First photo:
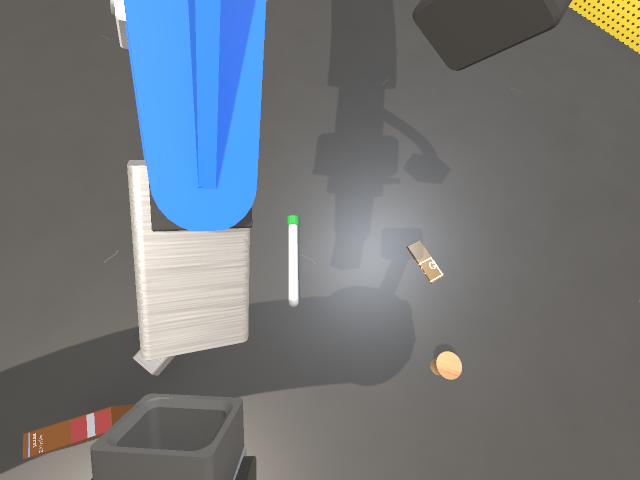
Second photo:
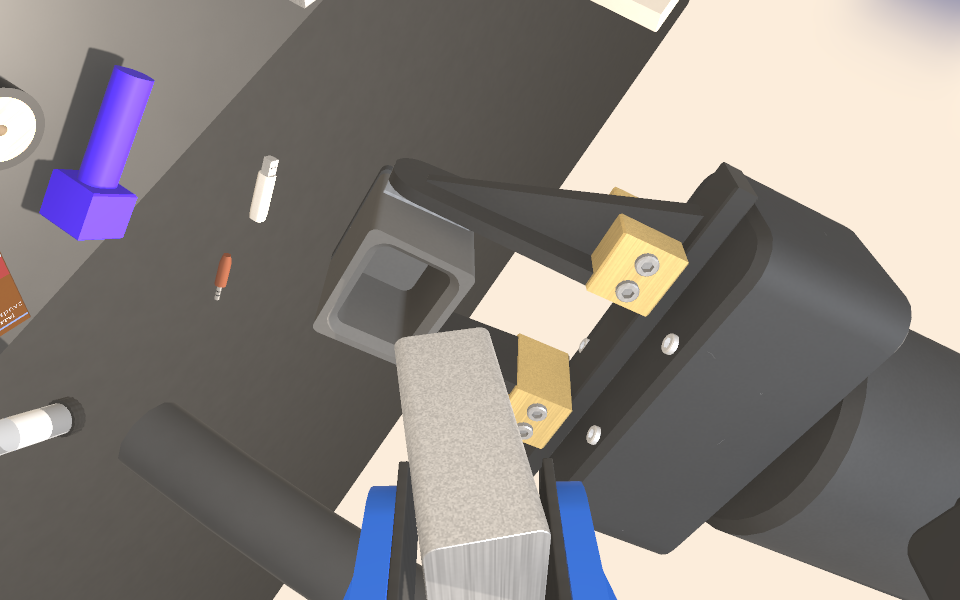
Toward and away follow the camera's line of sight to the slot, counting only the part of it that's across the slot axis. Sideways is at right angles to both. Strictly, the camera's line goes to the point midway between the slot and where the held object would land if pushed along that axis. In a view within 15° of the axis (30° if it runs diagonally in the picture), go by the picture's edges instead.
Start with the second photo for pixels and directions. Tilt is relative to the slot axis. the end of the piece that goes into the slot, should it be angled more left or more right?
right
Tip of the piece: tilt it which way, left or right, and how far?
9° to the right
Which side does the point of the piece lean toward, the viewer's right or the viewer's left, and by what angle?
The viewer's left, 9°
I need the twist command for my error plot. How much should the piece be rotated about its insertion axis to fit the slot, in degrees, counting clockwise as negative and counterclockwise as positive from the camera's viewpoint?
-32°
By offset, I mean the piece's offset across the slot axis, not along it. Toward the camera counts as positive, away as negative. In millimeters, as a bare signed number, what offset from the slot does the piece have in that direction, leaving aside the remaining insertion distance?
7
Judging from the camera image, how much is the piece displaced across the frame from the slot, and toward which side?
12 mm toward the right
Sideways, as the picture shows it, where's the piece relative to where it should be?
Too far right
